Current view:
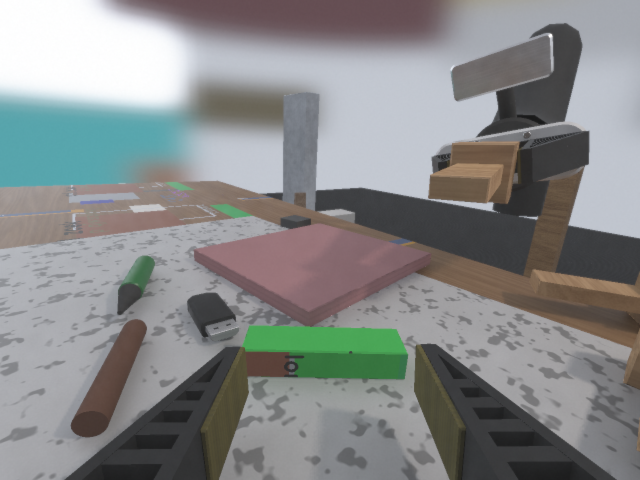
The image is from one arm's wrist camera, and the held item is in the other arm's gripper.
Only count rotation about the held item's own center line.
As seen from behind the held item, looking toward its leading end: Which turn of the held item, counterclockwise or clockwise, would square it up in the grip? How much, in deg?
clockwise, 10.2 deg
